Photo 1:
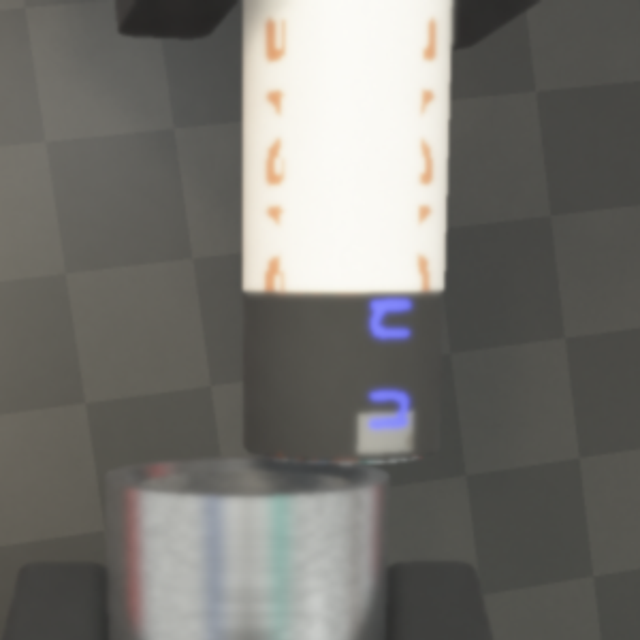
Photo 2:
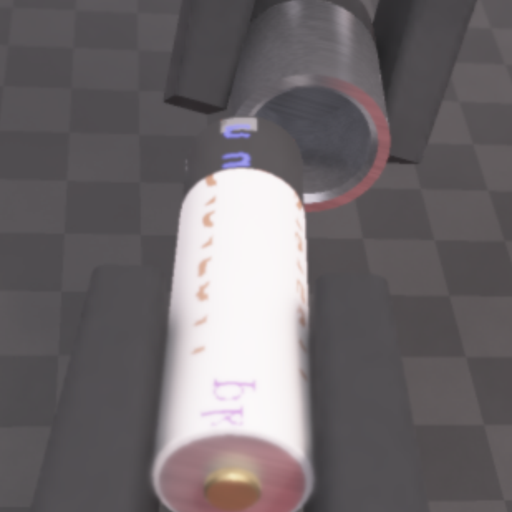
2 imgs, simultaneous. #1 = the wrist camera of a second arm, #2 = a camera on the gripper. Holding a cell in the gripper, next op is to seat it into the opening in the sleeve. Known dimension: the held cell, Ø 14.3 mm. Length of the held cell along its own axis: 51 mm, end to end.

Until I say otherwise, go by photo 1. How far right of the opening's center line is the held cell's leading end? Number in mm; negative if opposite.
6.8
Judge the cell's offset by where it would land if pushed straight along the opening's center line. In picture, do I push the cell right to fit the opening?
No
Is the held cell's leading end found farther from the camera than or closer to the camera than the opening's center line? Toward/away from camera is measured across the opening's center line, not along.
farther
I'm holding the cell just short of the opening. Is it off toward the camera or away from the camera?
It's off away from the camera.
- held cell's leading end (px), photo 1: (340, 451)
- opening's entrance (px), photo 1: (247, 474)
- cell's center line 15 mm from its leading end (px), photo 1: (343, 241)
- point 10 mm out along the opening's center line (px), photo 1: (246, 331)
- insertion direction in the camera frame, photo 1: [0.00, 0.98, 0.21]
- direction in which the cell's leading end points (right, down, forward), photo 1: [0.00, 0.98, 0.21]
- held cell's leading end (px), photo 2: (244, 163)
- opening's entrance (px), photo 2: (308, 146)
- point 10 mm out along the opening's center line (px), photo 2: (310, 193)
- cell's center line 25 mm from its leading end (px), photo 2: (239, 296)
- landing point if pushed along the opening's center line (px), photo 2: (244, 158)
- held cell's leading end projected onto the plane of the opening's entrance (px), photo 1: (340, 466)
